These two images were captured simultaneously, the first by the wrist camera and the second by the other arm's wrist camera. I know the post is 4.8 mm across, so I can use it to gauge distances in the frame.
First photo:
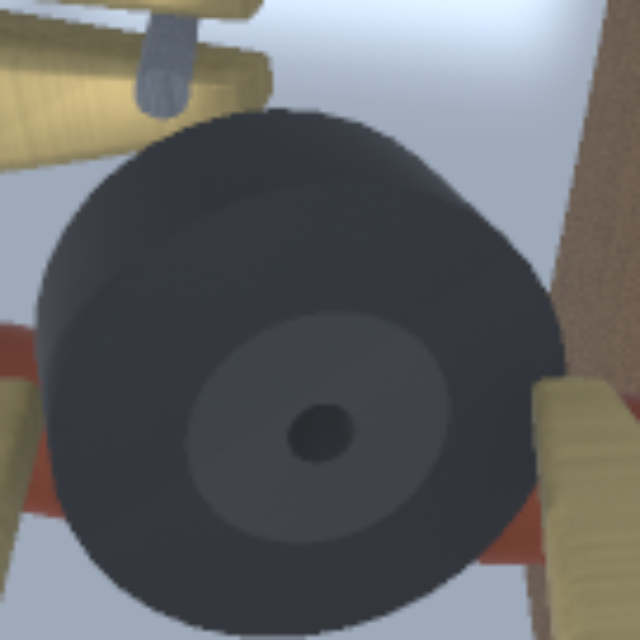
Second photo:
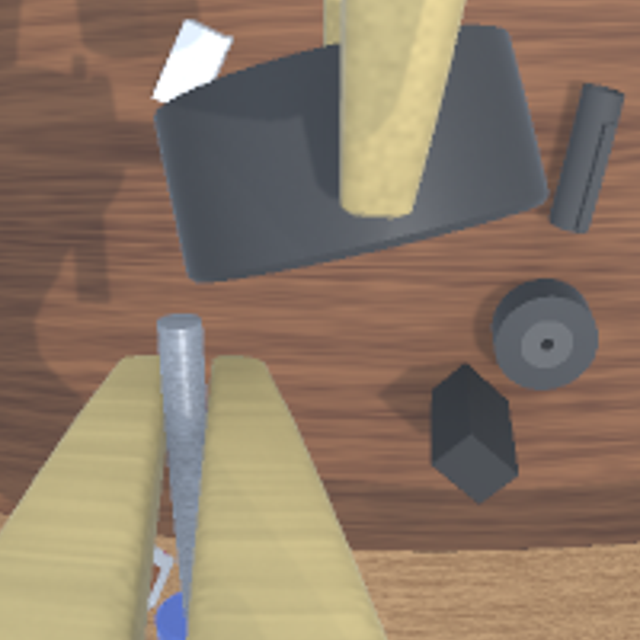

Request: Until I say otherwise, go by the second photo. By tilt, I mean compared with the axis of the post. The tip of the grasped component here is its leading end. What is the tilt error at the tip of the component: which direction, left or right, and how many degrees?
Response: Right, 11°
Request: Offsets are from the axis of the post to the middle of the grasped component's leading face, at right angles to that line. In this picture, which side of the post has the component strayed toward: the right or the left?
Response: It has strayed toward the right.
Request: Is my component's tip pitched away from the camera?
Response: No.
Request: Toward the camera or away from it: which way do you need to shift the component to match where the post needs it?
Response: Toward
